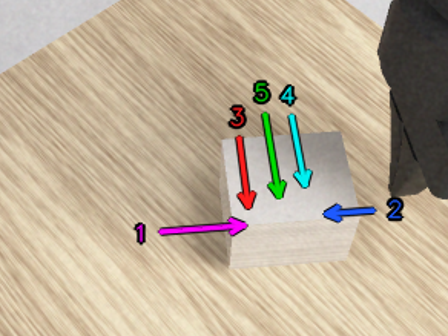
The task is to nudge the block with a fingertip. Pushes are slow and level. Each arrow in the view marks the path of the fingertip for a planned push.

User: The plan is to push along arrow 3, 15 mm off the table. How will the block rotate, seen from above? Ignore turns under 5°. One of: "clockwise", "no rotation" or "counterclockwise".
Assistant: counterclockwise

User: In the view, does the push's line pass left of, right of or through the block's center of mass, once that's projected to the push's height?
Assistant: Left of it

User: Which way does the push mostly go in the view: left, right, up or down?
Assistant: down

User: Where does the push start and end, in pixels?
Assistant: From (239, 138) to (248, 206)
